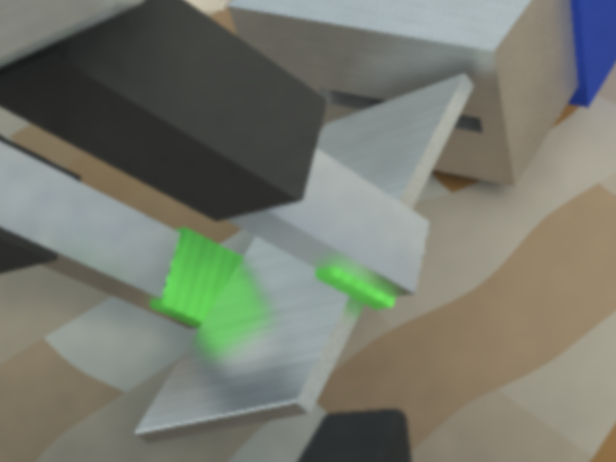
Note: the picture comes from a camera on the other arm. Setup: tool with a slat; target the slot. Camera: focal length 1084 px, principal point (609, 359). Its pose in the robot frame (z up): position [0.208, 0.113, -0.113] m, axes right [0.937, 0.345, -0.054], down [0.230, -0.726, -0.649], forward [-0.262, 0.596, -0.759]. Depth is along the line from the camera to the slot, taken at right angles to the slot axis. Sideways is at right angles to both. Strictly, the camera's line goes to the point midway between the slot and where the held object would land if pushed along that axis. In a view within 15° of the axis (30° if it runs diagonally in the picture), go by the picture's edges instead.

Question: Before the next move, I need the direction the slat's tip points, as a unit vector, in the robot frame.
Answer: [-0.13, 0.99, 0.00]
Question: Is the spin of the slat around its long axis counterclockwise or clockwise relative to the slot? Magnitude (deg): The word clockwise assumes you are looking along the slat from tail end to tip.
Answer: counterclockwise, 26°
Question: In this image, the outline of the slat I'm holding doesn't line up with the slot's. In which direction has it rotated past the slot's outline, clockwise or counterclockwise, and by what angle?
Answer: Counterclockwise, 26°.
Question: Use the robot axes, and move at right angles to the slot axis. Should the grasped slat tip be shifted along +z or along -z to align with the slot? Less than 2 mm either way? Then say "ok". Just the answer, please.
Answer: -z
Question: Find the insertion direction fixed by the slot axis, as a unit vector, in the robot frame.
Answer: [0.00, 1.00, 0.00]
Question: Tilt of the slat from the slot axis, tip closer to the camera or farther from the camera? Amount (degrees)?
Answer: farther, 5°
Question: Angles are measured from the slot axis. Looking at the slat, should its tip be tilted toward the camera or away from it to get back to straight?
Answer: toward
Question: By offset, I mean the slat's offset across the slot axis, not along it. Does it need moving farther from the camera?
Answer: Yes.
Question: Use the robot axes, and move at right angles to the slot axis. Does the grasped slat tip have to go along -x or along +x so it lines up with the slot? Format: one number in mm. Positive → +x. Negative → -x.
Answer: -3.0
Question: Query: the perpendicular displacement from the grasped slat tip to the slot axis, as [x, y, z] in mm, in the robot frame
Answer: [-3.0, 0.0, -5.4]
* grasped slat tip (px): (397, 105)
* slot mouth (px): (399, 110)
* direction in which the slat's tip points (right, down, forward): [0.22, -0.75, 0.62]
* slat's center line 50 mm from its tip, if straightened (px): (284, 248)
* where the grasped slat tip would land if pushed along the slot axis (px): (406, 93)
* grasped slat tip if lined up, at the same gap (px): (390, 121)
